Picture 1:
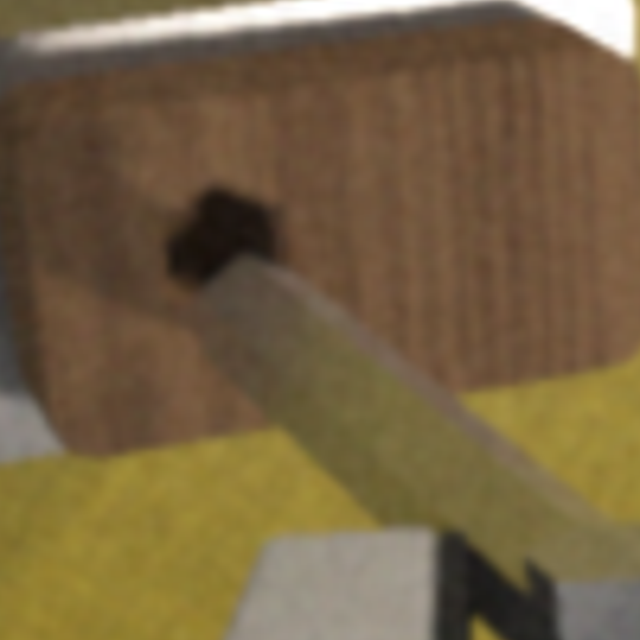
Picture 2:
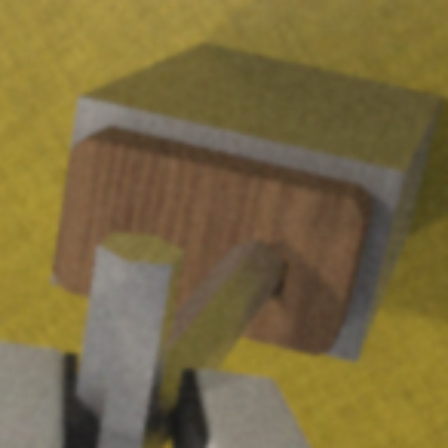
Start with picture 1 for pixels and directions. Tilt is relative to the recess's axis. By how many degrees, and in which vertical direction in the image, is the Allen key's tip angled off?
3° down

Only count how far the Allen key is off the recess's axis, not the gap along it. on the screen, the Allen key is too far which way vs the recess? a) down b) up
a

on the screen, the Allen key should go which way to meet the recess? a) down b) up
b
